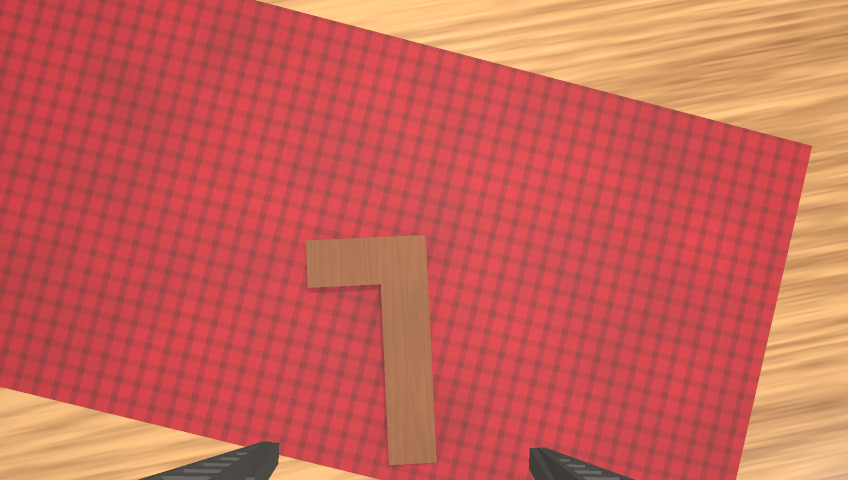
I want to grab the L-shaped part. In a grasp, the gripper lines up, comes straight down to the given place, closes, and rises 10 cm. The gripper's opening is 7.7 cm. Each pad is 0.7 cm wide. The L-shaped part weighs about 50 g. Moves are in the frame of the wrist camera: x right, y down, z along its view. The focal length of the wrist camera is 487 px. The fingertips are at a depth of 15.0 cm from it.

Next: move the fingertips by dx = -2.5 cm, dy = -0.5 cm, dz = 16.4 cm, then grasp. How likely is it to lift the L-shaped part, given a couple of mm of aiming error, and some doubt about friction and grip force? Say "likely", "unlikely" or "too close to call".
likely
